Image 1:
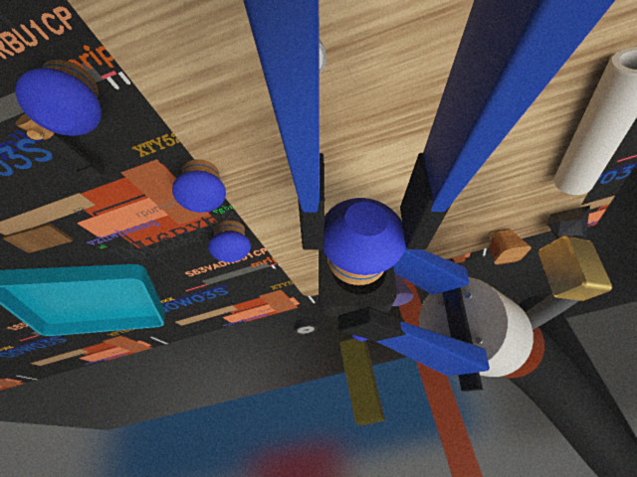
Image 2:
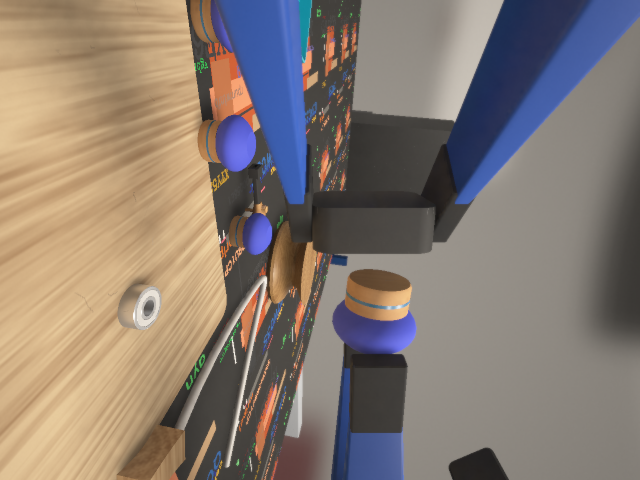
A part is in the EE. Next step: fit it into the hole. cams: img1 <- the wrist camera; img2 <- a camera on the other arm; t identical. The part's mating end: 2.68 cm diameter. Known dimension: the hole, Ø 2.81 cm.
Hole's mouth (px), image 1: (359,268)
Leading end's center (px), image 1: (356,260)
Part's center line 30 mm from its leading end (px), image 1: (366,219)
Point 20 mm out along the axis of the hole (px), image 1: (363,250)
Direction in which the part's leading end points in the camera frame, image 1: [-0.04, 0.58, 0.82]
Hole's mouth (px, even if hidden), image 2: (372,239)
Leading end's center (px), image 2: (379,279)
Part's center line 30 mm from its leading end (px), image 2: (370,343)
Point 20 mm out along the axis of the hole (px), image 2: (370,286)
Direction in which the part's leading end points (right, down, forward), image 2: [0.09, -0.96, -0.25]
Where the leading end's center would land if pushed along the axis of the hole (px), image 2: (381,237)
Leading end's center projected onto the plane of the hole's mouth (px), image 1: (353,276)

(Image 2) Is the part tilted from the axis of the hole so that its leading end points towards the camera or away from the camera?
Away

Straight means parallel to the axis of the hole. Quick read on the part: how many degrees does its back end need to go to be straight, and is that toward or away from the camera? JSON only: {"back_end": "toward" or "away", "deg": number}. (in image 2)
{"back_end": "away", "deg": 3}

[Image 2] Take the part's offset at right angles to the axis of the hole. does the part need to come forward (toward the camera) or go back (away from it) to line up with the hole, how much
forward, 4.0 mm

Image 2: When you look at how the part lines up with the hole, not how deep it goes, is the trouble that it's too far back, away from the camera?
Yes

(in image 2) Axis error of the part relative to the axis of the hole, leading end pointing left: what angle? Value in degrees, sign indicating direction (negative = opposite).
-5

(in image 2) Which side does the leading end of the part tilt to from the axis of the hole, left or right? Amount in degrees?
Right, 5°

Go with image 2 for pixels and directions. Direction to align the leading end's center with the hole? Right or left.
Left

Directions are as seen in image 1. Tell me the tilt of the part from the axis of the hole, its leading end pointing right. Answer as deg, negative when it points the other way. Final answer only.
-1

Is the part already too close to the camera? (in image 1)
Yes

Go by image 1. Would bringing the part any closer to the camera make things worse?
Yes
